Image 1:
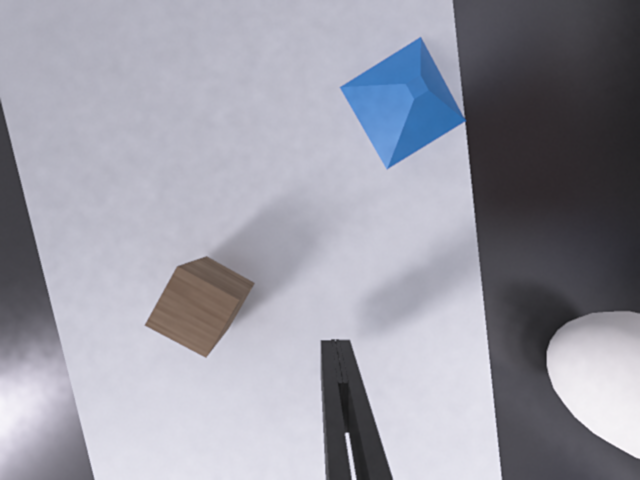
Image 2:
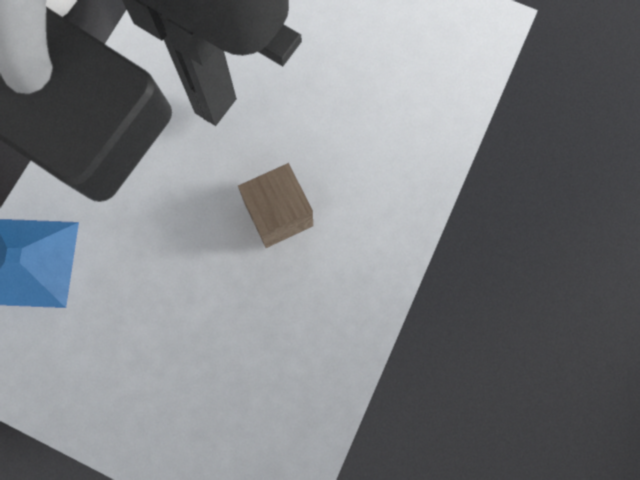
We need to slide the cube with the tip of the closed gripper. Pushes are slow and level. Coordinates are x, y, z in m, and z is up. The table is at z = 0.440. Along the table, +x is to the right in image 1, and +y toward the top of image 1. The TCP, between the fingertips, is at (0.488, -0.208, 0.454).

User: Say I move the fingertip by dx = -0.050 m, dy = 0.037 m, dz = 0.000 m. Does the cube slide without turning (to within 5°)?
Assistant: No.
